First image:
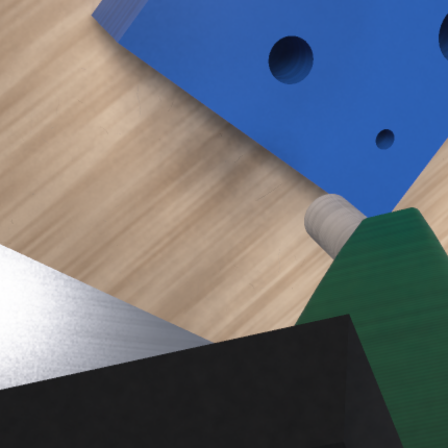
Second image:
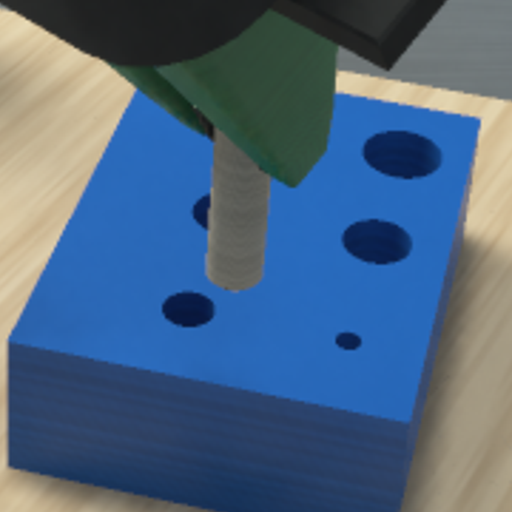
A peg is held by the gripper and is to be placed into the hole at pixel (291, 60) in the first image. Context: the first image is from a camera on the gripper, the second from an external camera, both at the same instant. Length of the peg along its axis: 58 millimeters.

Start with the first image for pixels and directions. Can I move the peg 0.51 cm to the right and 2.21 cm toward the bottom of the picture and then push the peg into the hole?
No. That move goes the wrong way. Shift the peg 0.51 cm to the right and 2.21 cm toward the top of the picture. Then guide it straight in.
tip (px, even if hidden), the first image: (325, 215)
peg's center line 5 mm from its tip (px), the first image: (337, 226)
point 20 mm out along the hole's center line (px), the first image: (333, 83)
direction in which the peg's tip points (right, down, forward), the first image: [-0.48, -0.41, 0.78]
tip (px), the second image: (234, 276)
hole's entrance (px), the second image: (188, 309)
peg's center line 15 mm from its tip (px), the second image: (239, 202)
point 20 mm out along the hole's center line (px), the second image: (194, 220)
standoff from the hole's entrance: 2.61 cm
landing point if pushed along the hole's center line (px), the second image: (225, 395)
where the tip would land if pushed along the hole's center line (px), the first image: (275, 169)
